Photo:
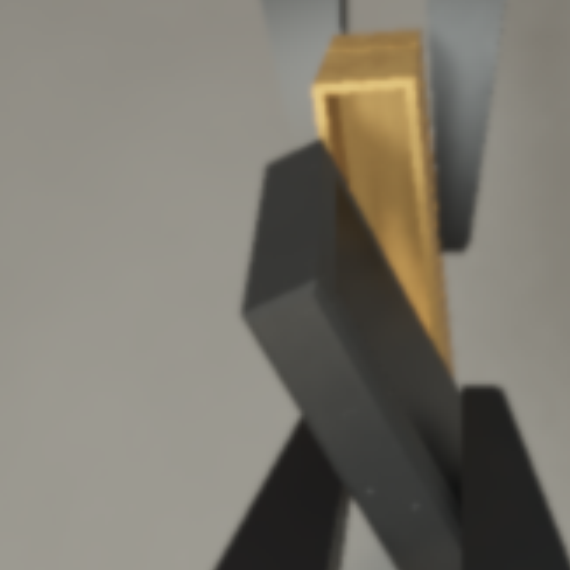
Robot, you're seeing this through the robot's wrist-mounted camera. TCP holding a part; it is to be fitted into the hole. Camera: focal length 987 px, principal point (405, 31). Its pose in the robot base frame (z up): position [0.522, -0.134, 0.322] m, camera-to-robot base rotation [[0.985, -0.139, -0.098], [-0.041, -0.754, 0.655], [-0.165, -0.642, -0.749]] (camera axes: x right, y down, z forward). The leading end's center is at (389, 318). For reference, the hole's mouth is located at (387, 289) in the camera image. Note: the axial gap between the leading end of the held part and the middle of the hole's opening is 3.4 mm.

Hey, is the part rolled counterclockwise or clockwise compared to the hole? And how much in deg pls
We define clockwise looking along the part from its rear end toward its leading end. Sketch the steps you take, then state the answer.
Across its leading end, its midline runs from (368, 328) to (410, 308)
Matched to the hole, that would run from (365, 321) to (412, 315)
So it's rolled about 20° counterclockwise
Final answer: 20° counterclockwise
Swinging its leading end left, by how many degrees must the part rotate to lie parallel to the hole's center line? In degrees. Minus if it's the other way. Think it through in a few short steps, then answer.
Leading end at (389, 318)
30 mm back along its center line: (402, 465)
If it were straight, that would be at (370, 469)
The difference has a component of 31.4 px right
At about 8.84 px/mm, that's 31.4 / 8.84 = 3.6 mm
Its rear end leans asin(3.6 / 30) = 7° that way, so its leading end points left
Final answer: -7
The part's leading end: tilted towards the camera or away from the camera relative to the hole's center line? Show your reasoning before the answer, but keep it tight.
If it were straight, the part would be seen about 33° from end-on
It's seen about 32° from end-on
Its rear end leans 33 - 32 = 1° towards the camera, so its leading end points away from the camera
Final answer: Away
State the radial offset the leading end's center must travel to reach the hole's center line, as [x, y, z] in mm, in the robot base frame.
[-0.1, 1.4, 2.2]
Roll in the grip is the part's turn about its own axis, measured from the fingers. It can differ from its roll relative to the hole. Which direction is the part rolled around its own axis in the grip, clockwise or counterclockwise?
Counterclockwise
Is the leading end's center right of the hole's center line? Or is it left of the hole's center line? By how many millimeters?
0.8 mm right
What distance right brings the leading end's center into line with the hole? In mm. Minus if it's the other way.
-0.8
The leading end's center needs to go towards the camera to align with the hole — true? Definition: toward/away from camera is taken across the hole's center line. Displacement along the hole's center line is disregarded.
Yes
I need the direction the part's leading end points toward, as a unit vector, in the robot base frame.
[-0.12, 0.84, -0.53]
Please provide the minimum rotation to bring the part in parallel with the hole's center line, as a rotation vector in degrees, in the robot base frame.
[0, -4, -6]
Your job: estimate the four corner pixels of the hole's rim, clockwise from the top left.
(323, 93), (405, 87), (444, 464), (371, 467)
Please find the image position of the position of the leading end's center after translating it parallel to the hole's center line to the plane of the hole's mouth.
(390, 305)
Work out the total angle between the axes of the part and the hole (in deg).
7
